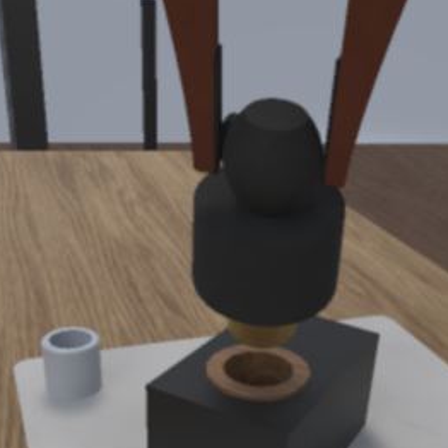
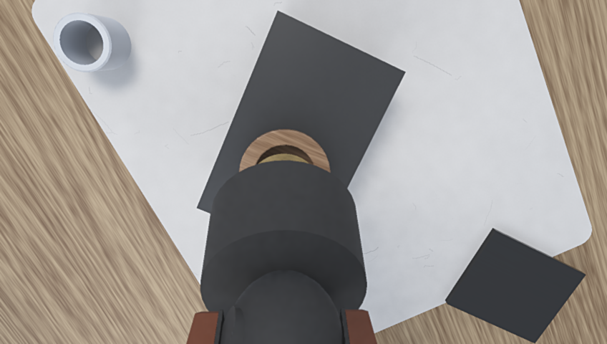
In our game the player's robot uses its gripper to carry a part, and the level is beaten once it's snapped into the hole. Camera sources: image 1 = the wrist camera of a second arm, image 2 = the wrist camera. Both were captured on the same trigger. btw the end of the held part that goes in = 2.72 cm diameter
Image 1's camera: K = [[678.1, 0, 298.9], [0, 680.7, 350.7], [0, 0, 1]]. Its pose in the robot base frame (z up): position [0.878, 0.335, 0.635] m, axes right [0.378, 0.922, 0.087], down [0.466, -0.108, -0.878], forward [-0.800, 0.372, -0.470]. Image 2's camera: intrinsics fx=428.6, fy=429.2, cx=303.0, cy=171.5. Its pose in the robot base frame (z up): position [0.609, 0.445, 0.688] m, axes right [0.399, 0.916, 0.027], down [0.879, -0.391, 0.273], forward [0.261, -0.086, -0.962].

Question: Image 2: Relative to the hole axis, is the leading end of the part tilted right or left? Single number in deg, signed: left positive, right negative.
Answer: 2
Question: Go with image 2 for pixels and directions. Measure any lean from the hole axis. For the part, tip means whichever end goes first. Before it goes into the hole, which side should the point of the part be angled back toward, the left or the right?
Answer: It should be angled back toward the right.
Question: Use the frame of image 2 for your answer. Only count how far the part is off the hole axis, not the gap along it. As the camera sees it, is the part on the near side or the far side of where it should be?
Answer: the near side
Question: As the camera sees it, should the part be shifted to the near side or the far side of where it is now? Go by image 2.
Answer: the far side
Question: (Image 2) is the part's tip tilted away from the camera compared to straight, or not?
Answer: no
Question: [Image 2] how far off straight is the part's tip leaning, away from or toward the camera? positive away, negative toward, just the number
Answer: -19°
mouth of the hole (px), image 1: (258, 367)
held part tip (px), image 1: (261, 324)
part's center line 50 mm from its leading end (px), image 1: (269, 219)
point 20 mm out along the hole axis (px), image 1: (261, 322)
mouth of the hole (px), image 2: (284, 175)
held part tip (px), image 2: (283, 180)
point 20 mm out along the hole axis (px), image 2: (284, 188)
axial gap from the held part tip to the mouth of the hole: 1.79 cm
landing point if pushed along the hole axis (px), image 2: (284, 168)
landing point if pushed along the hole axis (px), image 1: (259, 364)
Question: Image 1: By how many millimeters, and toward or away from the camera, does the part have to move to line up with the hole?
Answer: 3.1 mm toward the camera.
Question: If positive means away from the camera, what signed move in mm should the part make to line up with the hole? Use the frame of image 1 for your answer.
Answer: -3.1 mm
